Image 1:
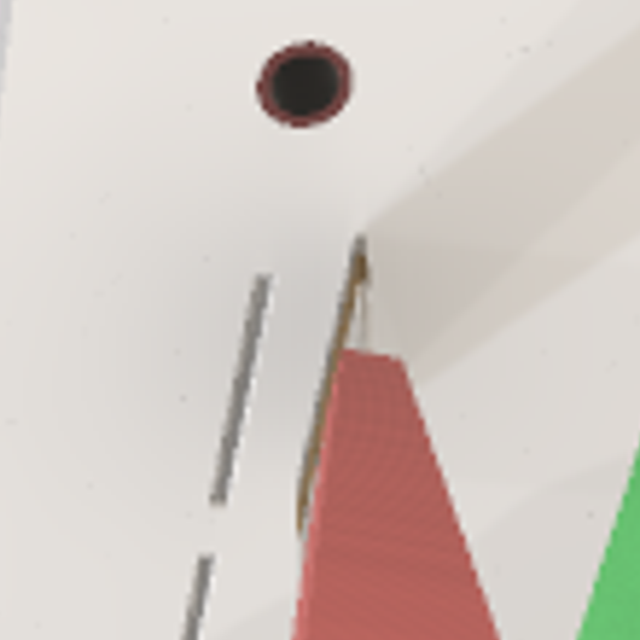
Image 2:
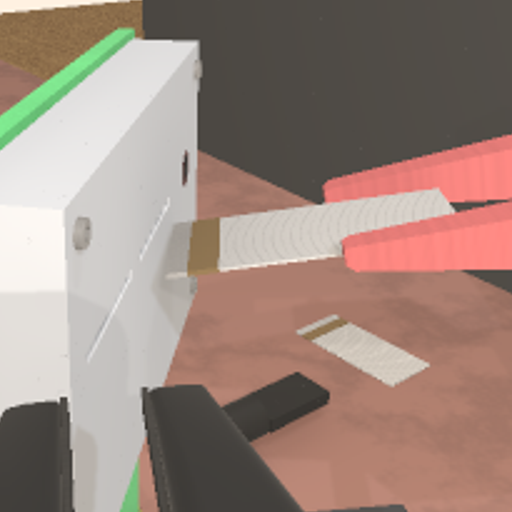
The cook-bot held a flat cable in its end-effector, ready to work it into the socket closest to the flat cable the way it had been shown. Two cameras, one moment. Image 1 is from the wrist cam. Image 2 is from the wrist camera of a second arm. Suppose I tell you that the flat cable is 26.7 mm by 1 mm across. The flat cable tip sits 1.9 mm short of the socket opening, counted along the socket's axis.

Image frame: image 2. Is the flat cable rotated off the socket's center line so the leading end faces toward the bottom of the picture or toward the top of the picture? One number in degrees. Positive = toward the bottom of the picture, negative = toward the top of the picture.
12
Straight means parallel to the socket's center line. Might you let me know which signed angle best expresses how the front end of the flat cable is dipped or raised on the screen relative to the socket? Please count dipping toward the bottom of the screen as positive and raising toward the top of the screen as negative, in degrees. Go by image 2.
+12°
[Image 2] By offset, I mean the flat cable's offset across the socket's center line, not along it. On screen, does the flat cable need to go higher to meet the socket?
Yes
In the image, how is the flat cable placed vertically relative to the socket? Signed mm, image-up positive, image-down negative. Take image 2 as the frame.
-4.2 mm
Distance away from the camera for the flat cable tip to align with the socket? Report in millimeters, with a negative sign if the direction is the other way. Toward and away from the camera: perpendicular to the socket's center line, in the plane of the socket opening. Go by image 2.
-8.3
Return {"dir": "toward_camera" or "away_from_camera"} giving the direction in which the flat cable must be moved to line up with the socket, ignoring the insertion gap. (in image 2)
{"dir": "toward_camera"}
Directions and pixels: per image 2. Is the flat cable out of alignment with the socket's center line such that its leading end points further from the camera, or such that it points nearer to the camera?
nearer
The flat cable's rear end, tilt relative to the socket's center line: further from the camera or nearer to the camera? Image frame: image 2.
further
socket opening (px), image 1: [241, 395]
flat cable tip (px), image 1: [330, 362]
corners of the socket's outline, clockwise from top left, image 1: [257, 277], [273, 278], [226, 506], [211, 505]
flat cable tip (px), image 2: [170, 249]
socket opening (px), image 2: [155, 226]
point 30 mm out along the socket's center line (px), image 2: [313, 239]
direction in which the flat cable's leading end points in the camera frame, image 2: [-0.98, 0.14, 0.12]
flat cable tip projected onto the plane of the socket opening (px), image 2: [161, 248]
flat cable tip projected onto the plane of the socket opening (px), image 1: [327, 350]
